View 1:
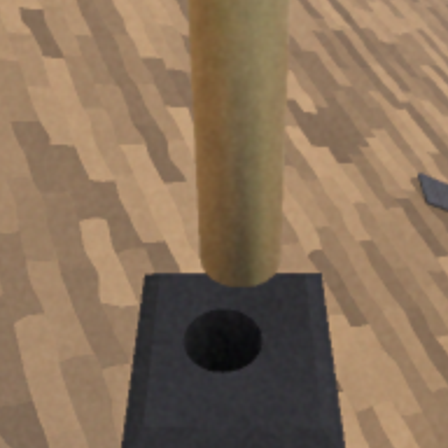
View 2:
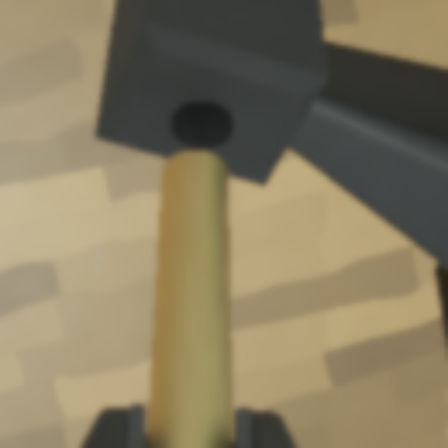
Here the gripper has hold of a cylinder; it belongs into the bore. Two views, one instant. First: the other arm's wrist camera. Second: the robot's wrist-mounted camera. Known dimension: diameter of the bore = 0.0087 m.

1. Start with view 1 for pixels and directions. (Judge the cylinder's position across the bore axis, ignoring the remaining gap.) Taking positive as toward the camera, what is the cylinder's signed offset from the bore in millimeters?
-1.3 mm

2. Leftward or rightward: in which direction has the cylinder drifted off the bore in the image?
Rightward

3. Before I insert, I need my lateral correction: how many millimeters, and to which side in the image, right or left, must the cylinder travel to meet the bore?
2.1 mm, left

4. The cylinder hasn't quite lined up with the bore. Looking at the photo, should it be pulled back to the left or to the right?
It should be pulled back to the left.
